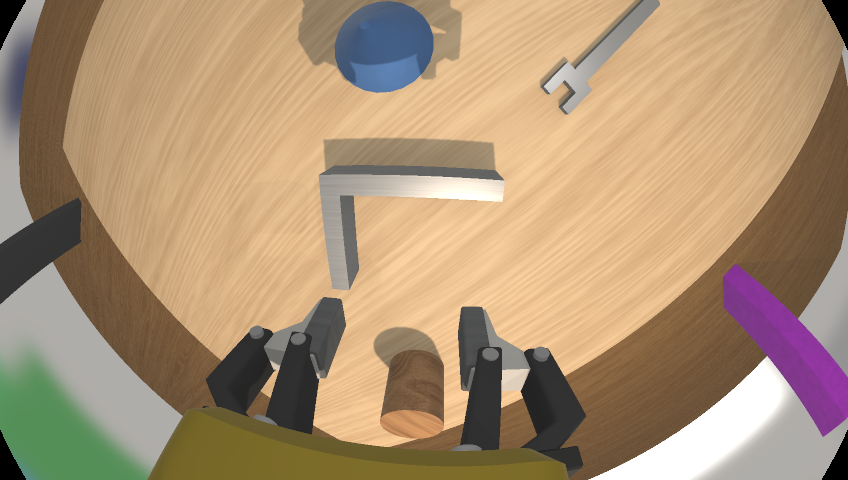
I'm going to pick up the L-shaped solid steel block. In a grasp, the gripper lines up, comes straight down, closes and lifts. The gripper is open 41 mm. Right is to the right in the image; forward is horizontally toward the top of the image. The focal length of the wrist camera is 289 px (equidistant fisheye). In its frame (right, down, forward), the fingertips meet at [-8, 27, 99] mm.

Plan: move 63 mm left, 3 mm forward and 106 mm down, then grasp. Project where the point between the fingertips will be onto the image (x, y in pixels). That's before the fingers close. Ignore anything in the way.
[331, 208]

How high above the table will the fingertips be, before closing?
38 mm

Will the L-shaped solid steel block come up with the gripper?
No
